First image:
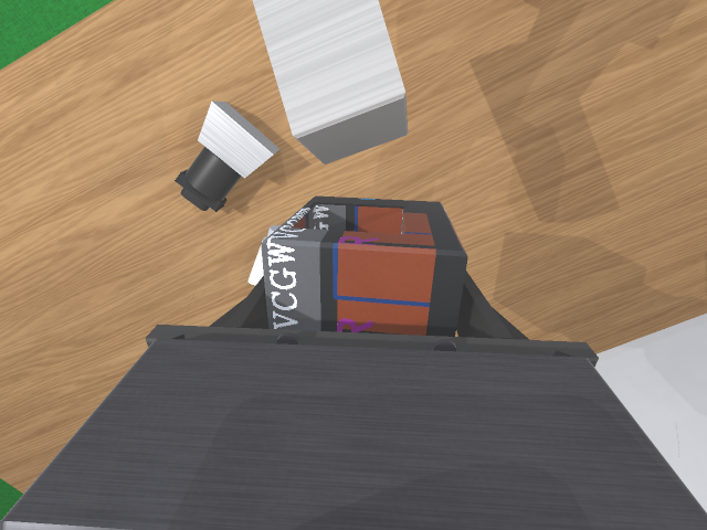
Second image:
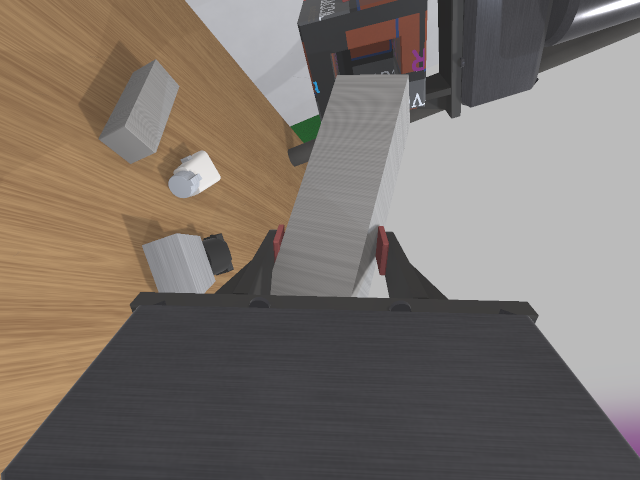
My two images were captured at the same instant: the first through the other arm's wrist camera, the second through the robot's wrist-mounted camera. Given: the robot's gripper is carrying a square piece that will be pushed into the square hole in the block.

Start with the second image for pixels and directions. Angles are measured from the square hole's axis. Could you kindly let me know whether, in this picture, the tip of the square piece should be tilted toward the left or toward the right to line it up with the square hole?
The tip should be tilted toward the left.
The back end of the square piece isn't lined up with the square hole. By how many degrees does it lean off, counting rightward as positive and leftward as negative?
-20.7°
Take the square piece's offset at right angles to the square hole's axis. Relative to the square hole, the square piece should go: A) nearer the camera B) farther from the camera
B
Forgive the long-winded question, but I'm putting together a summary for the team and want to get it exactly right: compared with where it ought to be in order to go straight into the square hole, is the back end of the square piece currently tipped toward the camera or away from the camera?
Away
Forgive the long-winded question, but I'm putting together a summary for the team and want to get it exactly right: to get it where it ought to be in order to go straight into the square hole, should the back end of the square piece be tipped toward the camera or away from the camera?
Toward
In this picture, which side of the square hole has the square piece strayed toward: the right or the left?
It has strayed toward the right.
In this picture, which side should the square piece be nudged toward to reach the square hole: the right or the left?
It should be nudged toward the left.
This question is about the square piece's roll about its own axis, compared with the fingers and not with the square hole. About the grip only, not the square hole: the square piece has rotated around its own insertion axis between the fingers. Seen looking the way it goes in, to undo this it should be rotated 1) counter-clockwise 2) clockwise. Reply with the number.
2
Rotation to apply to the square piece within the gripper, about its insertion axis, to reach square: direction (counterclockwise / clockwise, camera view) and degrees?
clockwise, 15.4°
